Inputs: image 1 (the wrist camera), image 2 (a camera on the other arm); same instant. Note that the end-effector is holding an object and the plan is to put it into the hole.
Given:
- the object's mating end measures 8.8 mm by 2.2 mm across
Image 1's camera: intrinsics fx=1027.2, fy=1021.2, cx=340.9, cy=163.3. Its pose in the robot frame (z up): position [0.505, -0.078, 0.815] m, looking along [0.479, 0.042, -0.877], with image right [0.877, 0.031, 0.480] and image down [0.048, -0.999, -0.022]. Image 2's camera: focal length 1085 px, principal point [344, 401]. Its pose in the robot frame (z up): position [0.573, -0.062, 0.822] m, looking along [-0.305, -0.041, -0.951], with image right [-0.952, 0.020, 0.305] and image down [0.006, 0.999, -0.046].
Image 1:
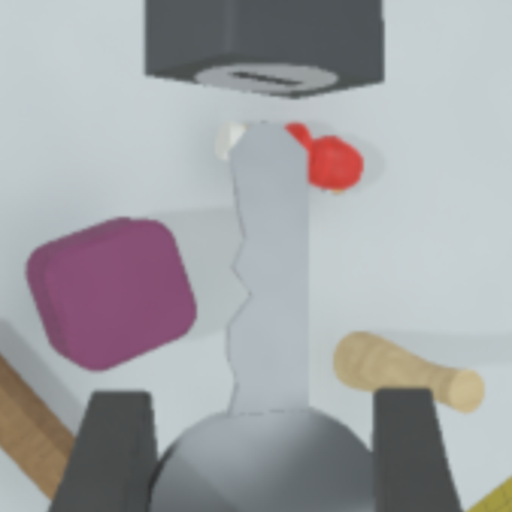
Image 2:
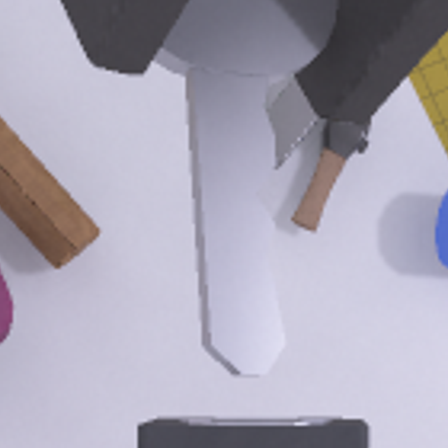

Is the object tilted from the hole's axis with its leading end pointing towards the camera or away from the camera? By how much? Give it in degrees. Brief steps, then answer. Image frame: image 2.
Leading end at [249, 375]
30 mm back along its center line: [230, 79]
If it were straight, that would be at [250, 72]
The difference has a component of 6.3 px away from the camera
At about 2.66 px/mm, that's 6.3 / 2.66 = 2.4 mm
Its back end leans asin(2.4 / 30) = 5° that way, so its leading end points towards the camera
Answer: towards, 5°
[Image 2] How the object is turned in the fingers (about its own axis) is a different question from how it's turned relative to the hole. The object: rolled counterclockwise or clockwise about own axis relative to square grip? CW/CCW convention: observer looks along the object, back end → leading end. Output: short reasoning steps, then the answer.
Across its leading end, its midline runs from [237, 375] to [261, 374]
Square in the fingers, that would run from [239, 375] to [260, 375]
So it's rolled about 15° clockwise
Answer: clockwise
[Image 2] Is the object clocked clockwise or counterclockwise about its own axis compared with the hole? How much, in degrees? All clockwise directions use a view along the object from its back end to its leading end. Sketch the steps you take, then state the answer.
Across its leading end, its midline runs from [237, 375] to [261, 374]
Matched to the hole, that would run from [236, 375] to [263, 374]
So it's rolled about 28° counterclockwise
Answer: counterclockwise, 28°
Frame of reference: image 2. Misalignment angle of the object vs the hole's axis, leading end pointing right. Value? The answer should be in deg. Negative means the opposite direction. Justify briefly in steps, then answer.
Leading end at [249, 375]
30 mm back along its center line: [230, 79]
If it were straight, that would be at [250, 72]
The difference has a component of 20.3 px left
At about 10.03 px/mm, that's 20.3 / 10.03 = 2.0 mm
Its back end leans asin(2.0 / 30) = 4° that way, so its leading end points right
Answer: 4
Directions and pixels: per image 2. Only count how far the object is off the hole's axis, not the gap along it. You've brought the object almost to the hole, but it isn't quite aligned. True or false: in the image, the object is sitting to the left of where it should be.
True
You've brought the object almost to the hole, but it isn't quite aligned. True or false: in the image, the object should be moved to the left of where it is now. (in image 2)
False
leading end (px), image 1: [264, 124]
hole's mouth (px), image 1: [266, 78]
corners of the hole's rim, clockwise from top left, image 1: [224, 74], [240, 71], [306, 82], [291, 85]
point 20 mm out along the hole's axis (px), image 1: [266, 269]
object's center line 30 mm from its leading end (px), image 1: [265, 407]
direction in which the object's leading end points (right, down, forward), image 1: [0.00, -1.00, 0.01]
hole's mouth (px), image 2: [256, 421]
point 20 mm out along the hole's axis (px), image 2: [257, 219]
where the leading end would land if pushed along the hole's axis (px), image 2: [249, 421]
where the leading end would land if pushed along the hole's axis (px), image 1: [264, 81]
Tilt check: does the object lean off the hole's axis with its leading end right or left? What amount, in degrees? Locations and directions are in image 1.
0°
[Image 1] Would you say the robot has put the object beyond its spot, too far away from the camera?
Yes
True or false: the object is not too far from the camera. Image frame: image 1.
False
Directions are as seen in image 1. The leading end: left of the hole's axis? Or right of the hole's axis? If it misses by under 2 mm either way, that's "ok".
ok
